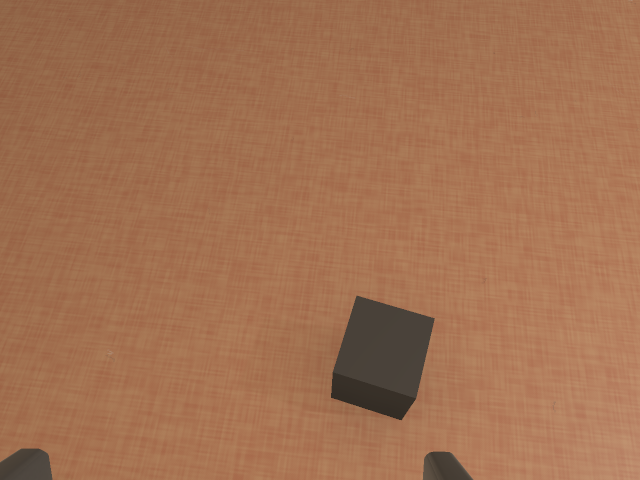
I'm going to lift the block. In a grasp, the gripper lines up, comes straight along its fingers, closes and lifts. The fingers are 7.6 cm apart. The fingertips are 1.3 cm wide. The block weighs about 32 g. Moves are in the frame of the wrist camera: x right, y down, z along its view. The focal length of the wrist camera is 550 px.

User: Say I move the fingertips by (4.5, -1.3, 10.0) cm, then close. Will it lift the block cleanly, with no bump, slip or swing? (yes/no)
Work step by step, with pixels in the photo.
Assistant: Open fingertips: (293, 330) and (490, 331)
Their height above the table: 2.7 cm
Way in: clear.
The fingers overlap it by 2.4 cm from their tips.
Width at the pads: 3.6 cm
Once gripped, the pads press on it head-on.
Weight: about 32 g
Center of mass: (379, 360)
The pads can hold that.
Answer: yes
